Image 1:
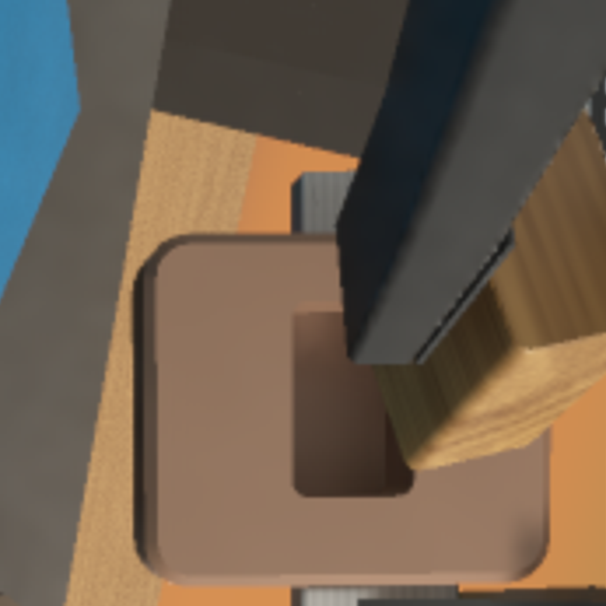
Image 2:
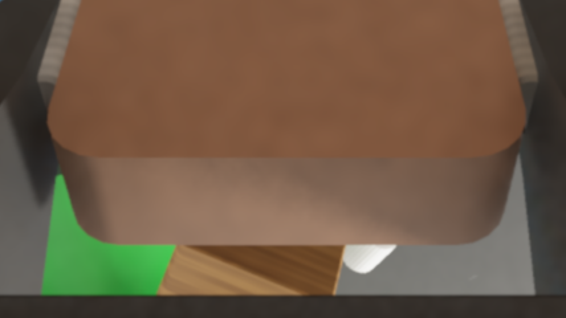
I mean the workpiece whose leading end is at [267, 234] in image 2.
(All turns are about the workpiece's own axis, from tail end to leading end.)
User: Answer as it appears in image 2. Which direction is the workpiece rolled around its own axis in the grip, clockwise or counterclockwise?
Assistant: Clockwise

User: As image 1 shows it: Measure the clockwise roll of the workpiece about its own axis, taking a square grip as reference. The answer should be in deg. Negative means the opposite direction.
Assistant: -13

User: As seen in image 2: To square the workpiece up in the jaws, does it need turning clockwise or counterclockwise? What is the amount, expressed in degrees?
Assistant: 13° counterclockwise
